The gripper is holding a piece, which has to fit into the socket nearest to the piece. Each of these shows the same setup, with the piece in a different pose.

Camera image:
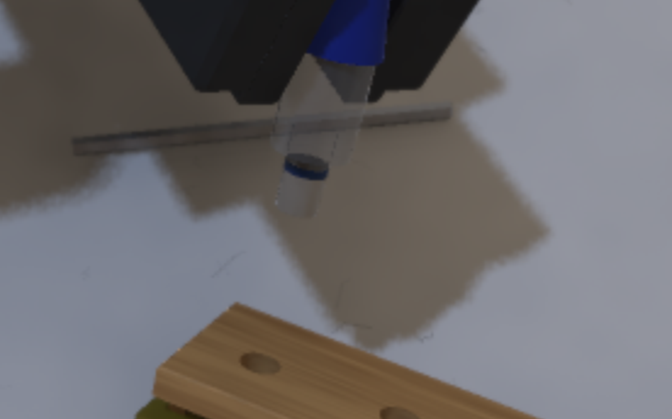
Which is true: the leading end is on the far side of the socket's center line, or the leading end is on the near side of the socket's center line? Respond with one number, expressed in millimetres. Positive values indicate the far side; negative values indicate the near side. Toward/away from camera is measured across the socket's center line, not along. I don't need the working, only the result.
-0.1

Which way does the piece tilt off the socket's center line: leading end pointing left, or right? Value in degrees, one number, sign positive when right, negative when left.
0

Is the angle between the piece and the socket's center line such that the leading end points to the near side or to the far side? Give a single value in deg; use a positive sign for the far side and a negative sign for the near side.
0
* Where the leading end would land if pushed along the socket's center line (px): x=259, y=363

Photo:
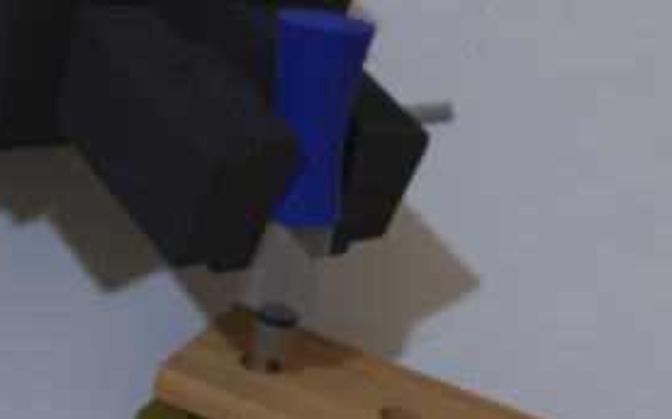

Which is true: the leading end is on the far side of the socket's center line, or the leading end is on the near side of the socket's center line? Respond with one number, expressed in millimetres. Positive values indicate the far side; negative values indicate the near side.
-1.4

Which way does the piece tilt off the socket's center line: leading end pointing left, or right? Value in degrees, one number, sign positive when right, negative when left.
4

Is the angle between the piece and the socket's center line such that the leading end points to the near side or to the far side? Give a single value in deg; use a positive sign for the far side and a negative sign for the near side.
-3
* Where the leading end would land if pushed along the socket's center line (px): x=267, y=369

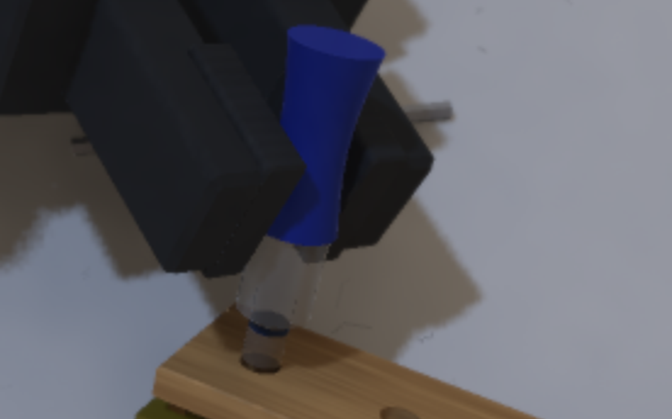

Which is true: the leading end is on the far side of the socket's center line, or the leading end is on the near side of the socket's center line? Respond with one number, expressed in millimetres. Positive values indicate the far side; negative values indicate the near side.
0.0

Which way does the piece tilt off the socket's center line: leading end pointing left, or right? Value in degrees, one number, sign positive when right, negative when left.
0

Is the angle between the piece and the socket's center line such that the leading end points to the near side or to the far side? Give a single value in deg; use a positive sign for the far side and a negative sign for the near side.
0
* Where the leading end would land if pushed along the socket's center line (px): x=260, y=363

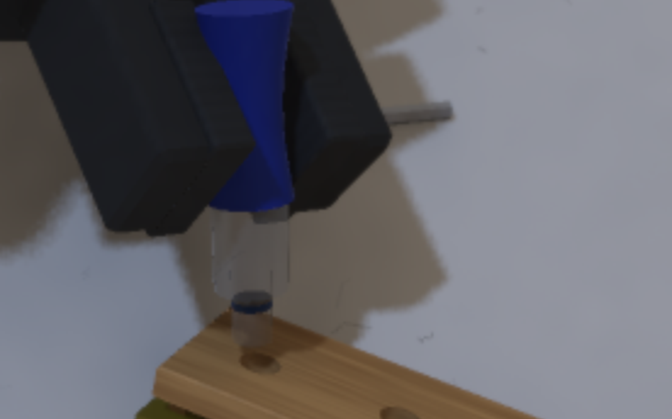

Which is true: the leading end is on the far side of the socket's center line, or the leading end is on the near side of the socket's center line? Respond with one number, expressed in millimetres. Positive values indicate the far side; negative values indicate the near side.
2.0

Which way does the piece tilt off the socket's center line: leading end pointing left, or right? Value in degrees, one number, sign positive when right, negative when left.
14

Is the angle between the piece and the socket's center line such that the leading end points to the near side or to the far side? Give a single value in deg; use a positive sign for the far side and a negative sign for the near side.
-3
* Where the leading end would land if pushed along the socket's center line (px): x=249, y=355

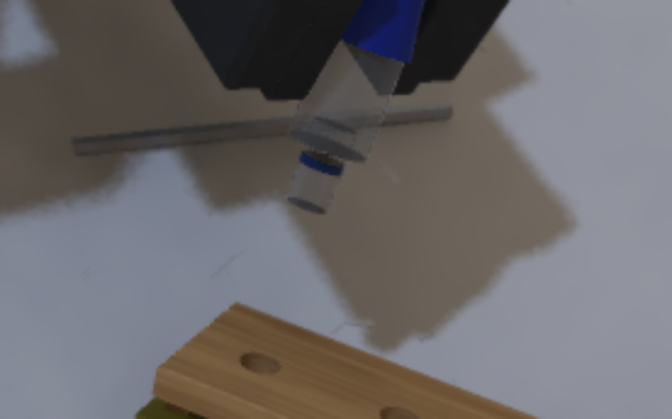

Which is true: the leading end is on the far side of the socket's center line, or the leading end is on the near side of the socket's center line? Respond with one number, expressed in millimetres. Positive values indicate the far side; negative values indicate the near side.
-1.2

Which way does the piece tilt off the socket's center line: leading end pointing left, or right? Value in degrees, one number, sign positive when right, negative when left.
-6

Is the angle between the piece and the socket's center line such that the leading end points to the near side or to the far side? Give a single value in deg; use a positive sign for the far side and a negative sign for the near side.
-8
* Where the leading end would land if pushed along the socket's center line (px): x=266, y=368

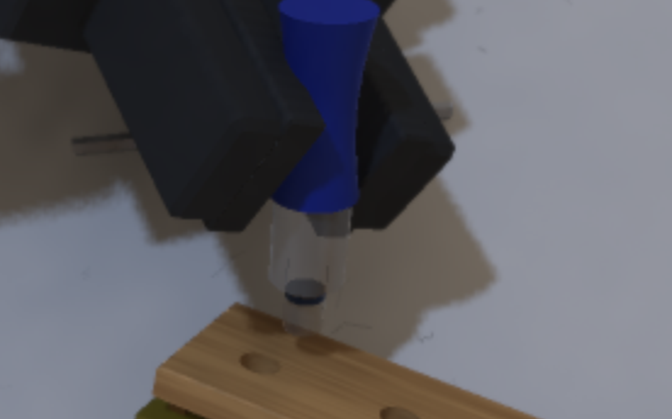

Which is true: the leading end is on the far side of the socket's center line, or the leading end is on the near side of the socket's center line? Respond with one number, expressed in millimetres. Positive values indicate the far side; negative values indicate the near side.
6.5

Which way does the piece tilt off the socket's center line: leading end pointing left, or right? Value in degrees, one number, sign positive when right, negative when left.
9

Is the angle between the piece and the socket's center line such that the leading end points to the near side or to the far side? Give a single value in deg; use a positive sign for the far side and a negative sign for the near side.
5
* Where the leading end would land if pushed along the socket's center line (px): x=295, y=353

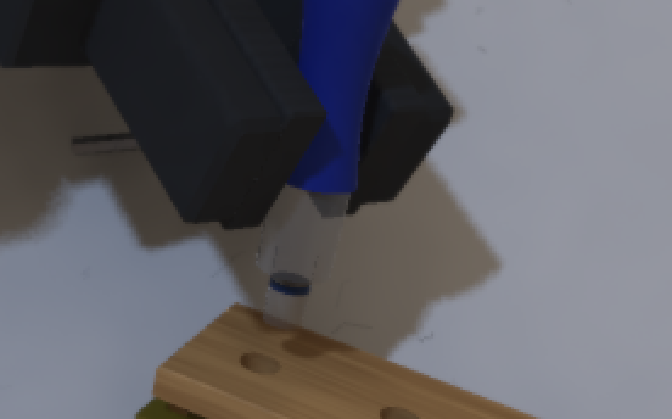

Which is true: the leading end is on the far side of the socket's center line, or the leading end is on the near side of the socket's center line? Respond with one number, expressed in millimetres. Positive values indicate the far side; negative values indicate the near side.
2.6

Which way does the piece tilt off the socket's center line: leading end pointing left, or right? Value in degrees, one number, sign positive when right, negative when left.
2

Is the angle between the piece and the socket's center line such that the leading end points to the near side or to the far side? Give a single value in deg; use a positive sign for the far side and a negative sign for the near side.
-5
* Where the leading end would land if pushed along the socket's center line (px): x=273, y=358
